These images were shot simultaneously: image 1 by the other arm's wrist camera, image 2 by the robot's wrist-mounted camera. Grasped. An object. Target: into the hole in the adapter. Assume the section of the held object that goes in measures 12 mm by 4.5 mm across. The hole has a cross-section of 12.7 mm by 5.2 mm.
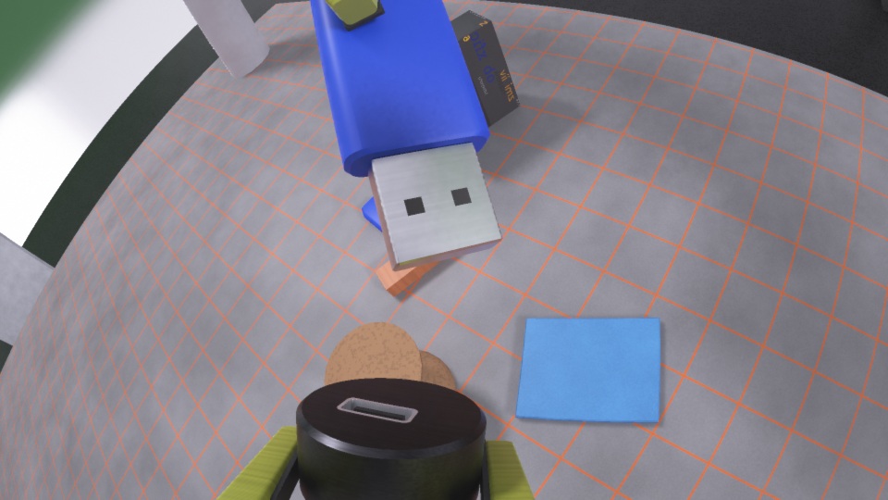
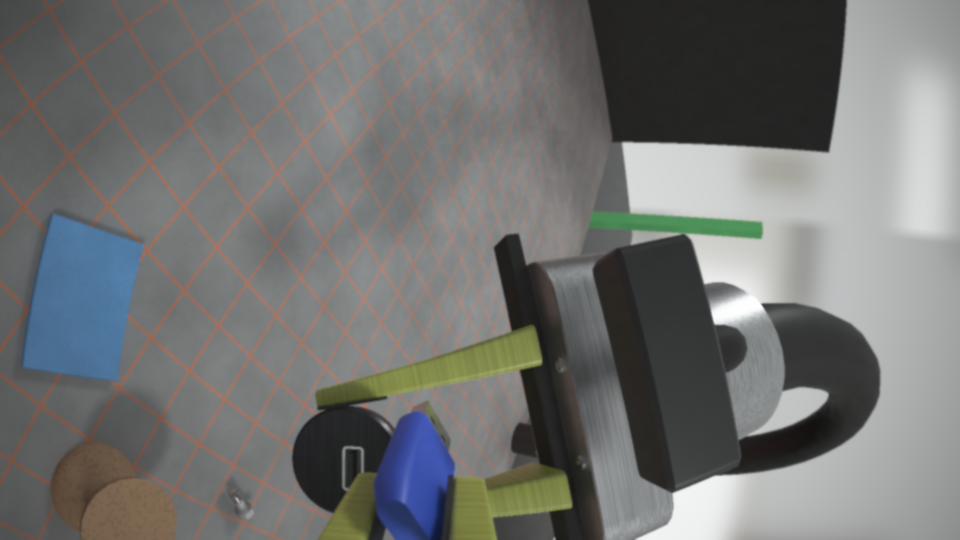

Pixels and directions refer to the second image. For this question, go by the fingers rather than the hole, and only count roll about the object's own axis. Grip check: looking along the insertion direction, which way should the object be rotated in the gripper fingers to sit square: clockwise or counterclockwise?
Clockwise
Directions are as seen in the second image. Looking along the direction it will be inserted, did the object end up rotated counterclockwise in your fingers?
Yes
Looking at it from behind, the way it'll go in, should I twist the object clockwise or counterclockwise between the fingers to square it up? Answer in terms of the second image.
clockwise
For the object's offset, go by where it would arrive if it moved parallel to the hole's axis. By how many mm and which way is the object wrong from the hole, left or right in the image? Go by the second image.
23.5 mm right
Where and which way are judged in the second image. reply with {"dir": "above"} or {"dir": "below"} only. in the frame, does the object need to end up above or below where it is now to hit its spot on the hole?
{"dir": "below"}
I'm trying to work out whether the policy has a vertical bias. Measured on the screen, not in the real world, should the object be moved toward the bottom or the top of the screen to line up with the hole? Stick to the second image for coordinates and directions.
Bottom
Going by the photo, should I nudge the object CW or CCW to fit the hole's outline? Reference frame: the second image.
Nudge it 28° CW.
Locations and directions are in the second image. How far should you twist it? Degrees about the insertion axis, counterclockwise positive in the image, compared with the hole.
-28
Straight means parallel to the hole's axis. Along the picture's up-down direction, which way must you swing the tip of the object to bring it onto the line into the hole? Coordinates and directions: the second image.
Downward
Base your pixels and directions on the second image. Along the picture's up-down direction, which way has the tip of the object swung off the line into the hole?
Upward
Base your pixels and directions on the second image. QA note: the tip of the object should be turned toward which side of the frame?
Left
